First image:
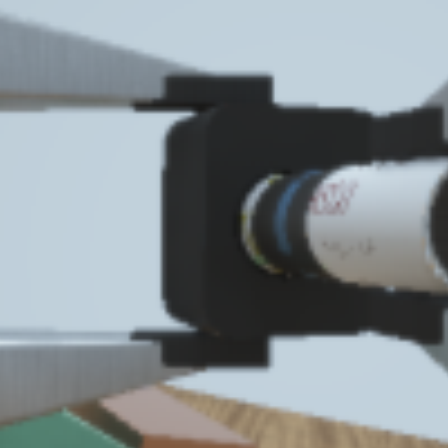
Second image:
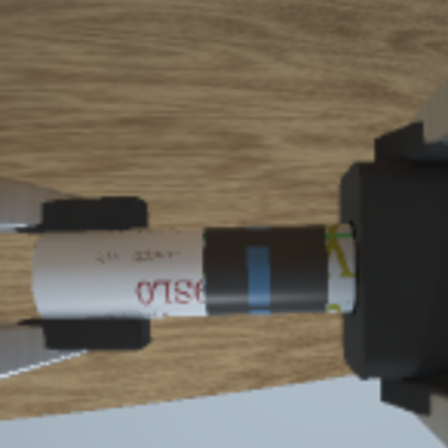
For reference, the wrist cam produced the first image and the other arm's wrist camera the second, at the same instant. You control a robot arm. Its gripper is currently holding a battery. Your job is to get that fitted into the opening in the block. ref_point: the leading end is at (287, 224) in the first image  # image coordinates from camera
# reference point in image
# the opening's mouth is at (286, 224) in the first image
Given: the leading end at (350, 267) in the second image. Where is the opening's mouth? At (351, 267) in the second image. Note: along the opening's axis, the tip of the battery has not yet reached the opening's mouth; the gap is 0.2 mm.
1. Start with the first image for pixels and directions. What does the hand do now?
It's lined up and straight, so push it straight in.
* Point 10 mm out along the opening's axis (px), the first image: (308, 224)
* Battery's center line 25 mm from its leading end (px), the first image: (346, 224)
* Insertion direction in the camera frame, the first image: [-0.40, -0.03, 0.91]
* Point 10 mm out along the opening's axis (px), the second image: (303, 269)
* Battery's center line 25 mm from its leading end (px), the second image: (230, 270)
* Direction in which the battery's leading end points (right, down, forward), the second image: [0.99, -0.03, 0.11]
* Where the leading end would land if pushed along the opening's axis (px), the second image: (351, 267)
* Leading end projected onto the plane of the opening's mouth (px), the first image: (286, 224)
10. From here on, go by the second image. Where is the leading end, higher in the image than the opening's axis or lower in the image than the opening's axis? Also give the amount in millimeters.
0.0 mm
